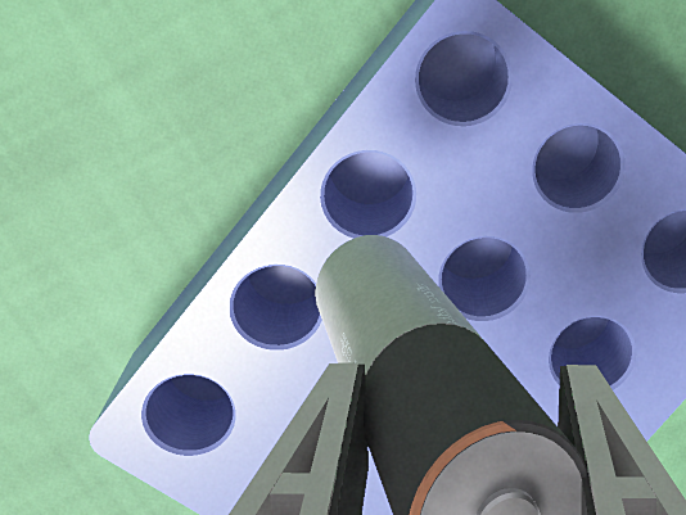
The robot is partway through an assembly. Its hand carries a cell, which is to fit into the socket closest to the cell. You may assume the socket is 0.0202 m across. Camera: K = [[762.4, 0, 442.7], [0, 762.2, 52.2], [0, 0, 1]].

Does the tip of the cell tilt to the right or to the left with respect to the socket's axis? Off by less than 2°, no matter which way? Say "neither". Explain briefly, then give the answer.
Tip at (368, 286)
50 mm back along its center line: (455, 436)
If it were straight, that would be at (361, 512)
The difference has a component of 91.5 px to the right
At about 9.08 px/mm, that's 91.5 / 9.08 = 10.1 mm
Its rear end leans asin(10.1 / 50) = 12° that way, so its tip points to the left
So: left
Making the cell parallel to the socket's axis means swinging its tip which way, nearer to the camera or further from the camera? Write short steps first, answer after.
Tip at (368, 286)
50 mm back along its center line: (455, 436)
If it were straight, that would be at (361, 512)
The difference has a component of 64.2 px nearer to the camera
At about 7.96 px/mm, that's 64.2 / 7.96 = 8.1 mm
Its rear end leans asin(8.1 / 50) = 9° that way, so its tip points further from the camera
So: nearer
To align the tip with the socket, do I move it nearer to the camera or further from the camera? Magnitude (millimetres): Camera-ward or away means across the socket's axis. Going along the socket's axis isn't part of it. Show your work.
Tip at (368, 286), socket at (368, 195)
Gap along the axis ≈ 41.4 mm
Pushed straight in, it lands at (371, 196)
Its miss has a component of 0.3 px further from the camera
Scale that way ≈ 4.17 px/mm
Offset = 0.3 / 4.17 = 0.1 mm
So: 0.1 mm nearer
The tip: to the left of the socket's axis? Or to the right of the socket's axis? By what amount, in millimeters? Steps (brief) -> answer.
Tip at (368, 286), socket at (368, 195)
Gap along the axis ≈ 41.4 mm
Pushed straight in, it lands at (371, 196)
Its miss has a component of 2.4 px to the right
Scale that way ≈ 4.43 px/mm
Offset = 2.4 / 4.43 = 0.5 mm
So: 0.5 mm right
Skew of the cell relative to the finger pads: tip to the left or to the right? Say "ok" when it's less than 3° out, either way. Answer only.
left
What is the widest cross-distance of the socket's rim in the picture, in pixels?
89
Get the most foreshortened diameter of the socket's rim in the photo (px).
83
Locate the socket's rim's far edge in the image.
(367, 237)
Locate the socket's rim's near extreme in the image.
(370, 153)
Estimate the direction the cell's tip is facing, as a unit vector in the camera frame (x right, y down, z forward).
[-0.29, -0.04, 0.96]
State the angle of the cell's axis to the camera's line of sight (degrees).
22
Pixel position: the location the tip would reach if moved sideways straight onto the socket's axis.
(365, 286)
